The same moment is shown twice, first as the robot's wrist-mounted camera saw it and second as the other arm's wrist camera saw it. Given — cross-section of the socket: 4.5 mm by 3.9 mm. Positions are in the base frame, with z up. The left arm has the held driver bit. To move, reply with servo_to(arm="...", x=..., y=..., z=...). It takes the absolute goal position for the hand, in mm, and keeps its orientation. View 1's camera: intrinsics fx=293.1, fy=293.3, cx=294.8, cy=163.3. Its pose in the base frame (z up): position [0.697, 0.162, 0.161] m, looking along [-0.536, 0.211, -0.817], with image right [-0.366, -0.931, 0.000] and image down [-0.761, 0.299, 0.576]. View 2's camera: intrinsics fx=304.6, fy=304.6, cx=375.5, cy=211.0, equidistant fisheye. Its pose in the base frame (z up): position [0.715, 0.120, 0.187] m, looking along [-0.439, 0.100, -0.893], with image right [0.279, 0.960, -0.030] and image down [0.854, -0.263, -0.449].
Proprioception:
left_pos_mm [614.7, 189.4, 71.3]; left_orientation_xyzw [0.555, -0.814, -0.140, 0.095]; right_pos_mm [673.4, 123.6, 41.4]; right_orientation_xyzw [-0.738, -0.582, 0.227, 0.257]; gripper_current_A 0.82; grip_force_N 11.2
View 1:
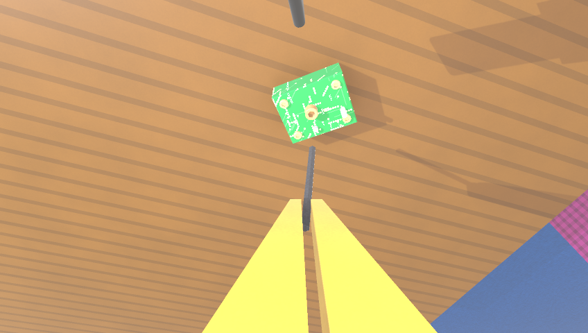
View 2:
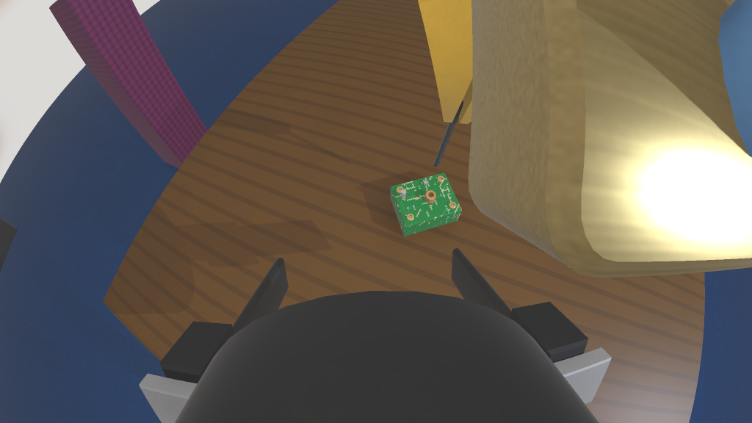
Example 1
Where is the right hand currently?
[673.4, 123.6, 41.4]
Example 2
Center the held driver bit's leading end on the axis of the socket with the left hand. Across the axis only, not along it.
servo_to(arm="left", x=623.2, y=185.8, z=71.3)
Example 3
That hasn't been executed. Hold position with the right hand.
servo_to(arm="right", x=673.4, y=123.6, z=41.4)
